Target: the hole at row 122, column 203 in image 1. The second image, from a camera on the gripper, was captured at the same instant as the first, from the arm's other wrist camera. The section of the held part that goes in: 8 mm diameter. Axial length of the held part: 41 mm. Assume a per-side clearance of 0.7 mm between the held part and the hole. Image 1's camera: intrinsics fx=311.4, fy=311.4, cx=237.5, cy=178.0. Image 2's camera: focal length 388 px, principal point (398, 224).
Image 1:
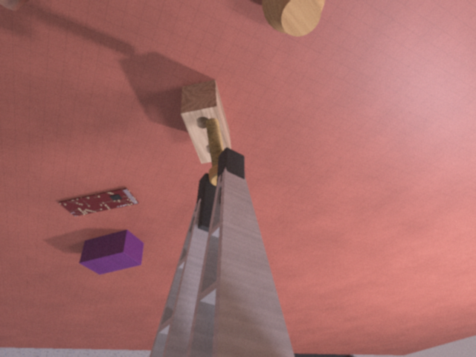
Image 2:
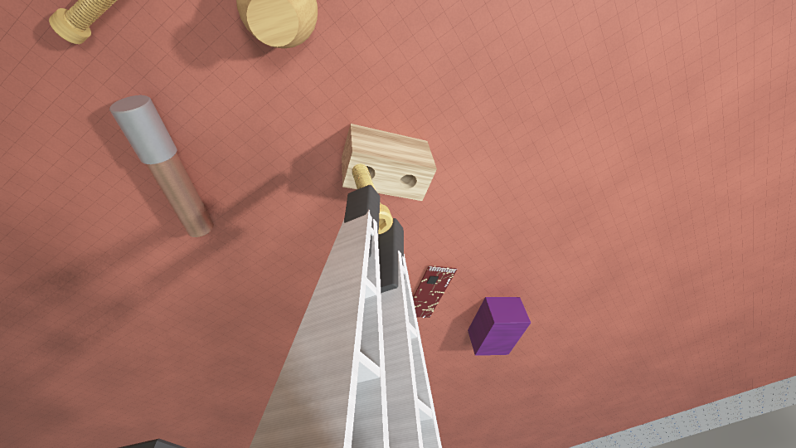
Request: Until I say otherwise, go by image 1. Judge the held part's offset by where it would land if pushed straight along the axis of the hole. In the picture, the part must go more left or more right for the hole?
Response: More left

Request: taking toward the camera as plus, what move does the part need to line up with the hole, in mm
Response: -7 mm

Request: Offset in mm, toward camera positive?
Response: 7 mm

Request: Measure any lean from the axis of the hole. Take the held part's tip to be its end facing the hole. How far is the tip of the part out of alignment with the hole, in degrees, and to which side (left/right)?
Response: 5 degrees, left

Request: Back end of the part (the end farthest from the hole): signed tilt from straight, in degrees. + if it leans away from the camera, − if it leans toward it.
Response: 6°

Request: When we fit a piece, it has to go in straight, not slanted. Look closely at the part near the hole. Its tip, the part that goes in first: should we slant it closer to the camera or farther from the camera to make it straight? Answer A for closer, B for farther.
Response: B

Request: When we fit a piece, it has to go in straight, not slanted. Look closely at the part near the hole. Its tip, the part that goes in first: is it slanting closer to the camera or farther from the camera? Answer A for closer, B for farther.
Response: A
